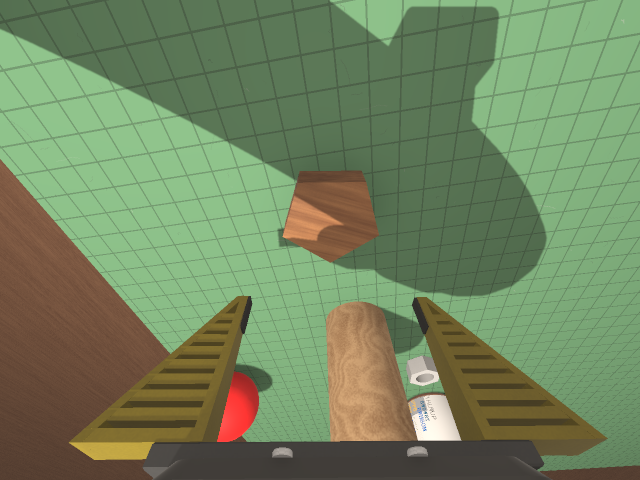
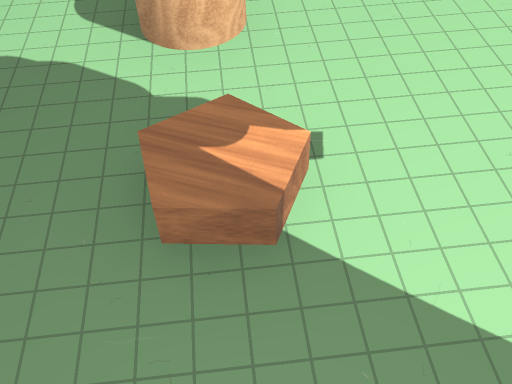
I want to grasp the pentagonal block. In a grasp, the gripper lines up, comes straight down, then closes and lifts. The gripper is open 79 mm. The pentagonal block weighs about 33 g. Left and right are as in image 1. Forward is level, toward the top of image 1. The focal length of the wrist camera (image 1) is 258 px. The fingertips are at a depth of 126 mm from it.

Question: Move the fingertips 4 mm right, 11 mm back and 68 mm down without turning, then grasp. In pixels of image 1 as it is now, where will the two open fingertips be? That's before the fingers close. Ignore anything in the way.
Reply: (279, 238) and (387, 240)

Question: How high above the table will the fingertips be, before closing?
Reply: 12 mm

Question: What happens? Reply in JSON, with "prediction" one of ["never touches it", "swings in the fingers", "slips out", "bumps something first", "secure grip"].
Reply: {"prediction": "slips out"}
